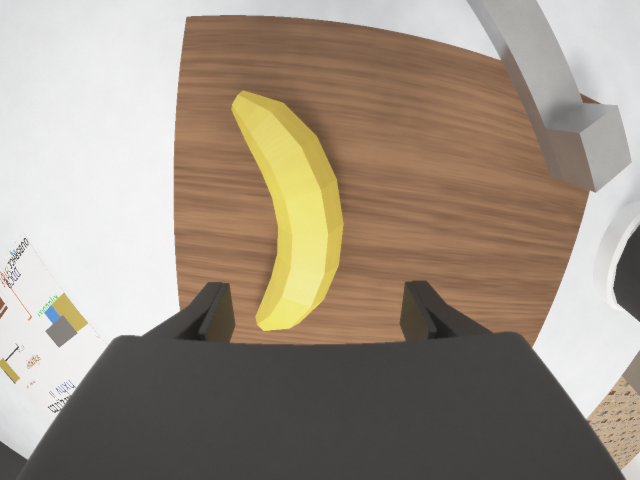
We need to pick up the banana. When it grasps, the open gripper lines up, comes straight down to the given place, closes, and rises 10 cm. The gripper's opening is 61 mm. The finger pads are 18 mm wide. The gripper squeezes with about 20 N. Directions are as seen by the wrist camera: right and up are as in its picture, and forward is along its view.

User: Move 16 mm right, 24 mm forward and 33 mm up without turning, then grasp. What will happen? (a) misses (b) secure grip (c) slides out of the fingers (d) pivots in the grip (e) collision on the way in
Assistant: a

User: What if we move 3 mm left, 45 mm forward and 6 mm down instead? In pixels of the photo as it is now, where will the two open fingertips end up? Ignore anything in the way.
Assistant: (250, 298) and (374, 297)

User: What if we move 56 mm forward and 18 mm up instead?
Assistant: (259, 251) and (376, 250)
